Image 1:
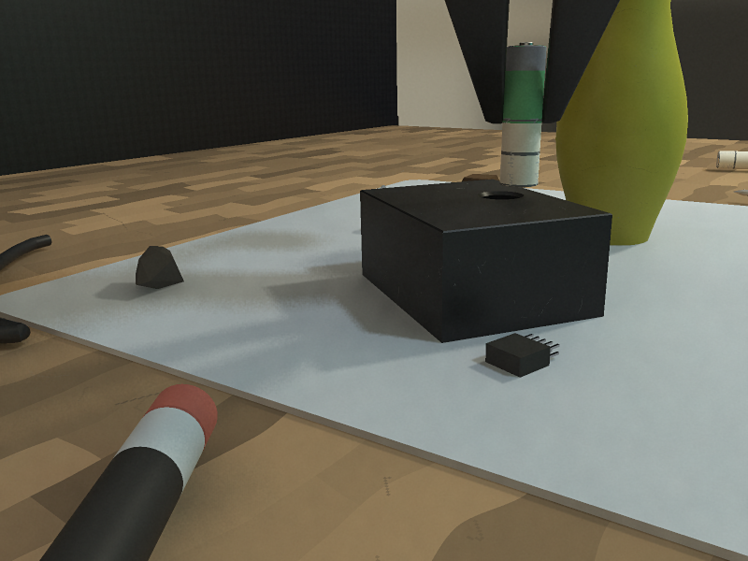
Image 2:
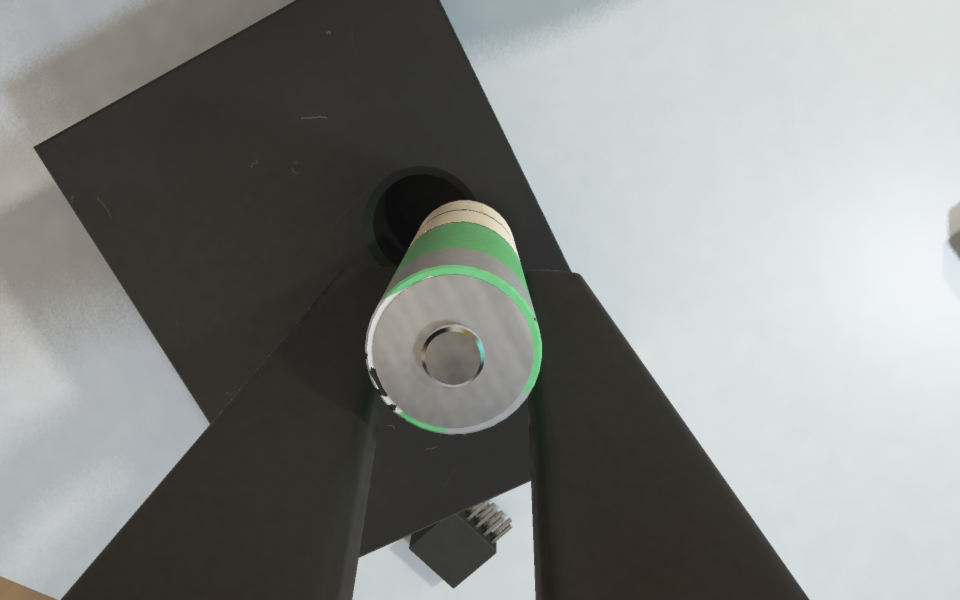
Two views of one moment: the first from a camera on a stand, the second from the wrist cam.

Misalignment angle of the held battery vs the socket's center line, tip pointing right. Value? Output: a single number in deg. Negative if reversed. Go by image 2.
-1
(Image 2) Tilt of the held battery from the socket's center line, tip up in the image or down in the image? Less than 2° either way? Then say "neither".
neither
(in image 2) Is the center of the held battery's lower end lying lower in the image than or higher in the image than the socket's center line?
Lower
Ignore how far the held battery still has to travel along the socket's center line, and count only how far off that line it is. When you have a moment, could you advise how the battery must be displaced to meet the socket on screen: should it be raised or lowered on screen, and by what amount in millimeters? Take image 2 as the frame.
Raised, 2.6 mm
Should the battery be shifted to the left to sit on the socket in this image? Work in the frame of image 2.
Yes
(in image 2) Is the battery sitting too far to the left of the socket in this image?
No
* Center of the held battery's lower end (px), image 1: (518, 184)
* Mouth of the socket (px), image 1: (500, 195)
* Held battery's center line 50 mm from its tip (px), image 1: (526, 46)
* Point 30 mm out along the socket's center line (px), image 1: (503, 115)
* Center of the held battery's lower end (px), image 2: (464, 249)
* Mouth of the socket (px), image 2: (422, 226)
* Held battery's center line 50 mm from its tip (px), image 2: (453, 353)
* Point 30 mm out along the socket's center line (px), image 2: (399, 270)
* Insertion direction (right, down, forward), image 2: [0.01, -0.26, 0.97]
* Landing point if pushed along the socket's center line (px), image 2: (465, 243)
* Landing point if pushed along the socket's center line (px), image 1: (518, 196)
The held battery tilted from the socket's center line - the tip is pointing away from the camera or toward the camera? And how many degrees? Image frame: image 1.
Toward, 2°
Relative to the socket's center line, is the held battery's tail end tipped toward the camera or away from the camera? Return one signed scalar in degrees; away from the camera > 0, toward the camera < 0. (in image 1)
2
